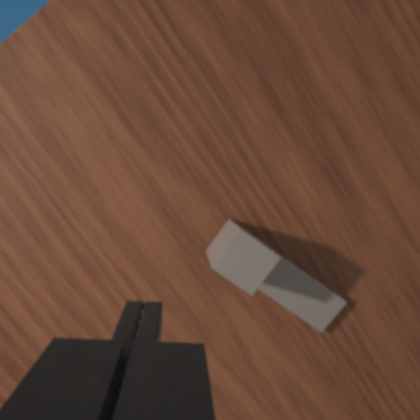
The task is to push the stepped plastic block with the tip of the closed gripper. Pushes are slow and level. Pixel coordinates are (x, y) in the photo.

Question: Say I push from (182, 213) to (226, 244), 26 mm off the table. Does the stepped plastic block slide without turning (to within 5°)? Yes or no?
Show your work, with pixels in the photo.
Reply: In the photo, it goes mostly right.
The center of mass is at (255, 264).
The push's line passes through the center of mass.
Pushing right, through the center of mass, slides it with almost no turn.
Answer: Yes
